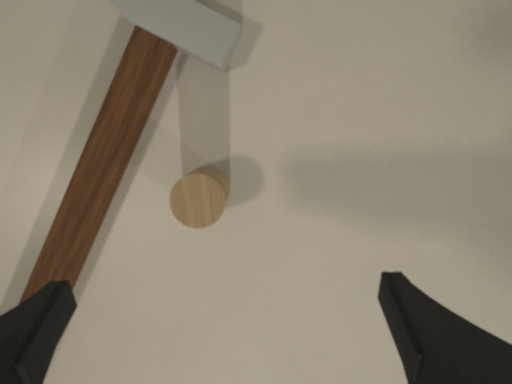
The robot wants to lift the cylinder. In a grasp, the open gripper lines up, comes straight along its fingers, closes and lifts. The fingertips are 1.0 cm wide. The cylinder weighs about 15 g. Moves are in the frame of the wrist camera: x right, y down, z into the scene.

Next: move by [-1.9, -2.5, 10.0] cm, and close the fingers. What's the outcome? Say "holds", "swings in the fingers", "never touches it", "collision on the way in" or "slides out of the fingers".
holds

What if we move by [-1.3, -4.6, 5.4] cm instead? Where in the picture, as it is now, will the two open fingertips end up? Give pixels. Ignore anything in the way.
[101, 150] and [306, 144]
